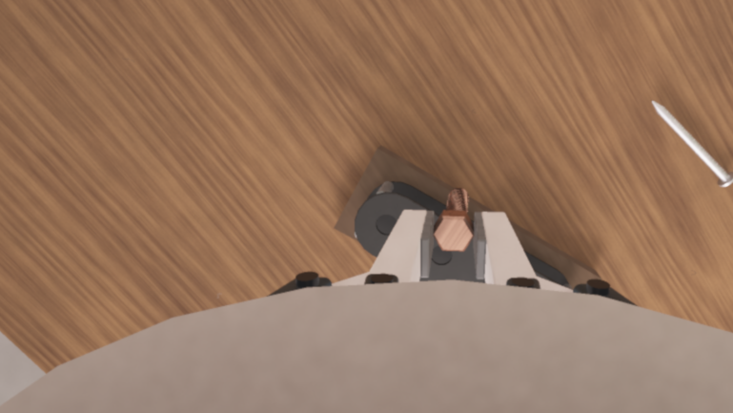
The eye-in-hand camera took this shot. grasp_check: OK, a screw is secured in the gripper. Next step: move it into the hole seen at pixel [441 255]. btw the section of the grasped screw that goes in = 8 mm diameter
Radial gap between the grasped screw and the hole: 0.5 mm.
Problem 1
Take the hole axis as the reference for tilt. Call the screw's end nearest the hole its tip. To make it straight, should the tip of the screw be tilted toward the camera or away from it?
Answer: The tip should be tilted 7° away from the camera.

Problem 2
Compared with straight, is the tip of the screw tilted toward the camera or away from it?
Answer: The tip is tilted 7° toward the camera.

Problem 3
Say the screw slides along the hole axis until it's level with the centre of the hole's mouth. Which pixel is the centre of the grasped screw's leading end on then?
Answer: (458,194)

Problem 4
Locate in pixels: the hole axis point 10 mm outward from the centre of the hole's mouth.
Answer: (440,264)

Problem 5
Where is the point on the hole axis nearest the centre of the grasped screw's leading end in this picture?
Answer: (441,258)

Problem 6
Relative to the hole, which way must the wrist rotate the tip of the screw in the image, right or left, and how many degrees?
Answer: Left, 3 degrees

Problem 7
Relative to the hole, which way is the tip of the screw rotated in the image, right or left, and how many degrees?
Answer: Right, 3 degrees

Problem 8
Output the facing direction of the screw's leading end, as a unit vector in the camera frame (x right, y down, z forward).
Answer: [0.07, -0.39, 0.92]

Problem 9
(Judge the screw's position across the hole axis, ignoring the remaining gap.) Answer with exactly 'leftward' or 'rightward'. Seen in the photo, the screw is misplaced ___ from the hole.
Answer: rightward

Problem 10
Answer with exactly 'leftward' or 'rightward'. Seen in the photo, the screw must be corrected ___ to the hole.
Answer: leftward

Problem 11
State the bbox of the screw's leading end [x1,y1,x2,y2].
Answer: [449, 187, 468, 205]

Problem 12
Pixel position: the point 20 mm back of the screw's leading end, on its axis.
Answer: (455,217)

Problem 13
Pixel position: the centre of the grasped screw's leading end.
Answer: (458,196)

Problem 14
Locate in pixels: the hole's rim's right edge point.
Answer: (452,255)

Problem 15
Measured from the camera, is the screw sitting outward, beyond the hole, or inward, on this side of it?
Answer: Inward

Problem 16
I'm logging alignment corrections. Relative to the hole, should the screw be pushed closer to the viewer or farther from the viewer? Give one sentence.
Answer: It should be pushed farther from the viewer.
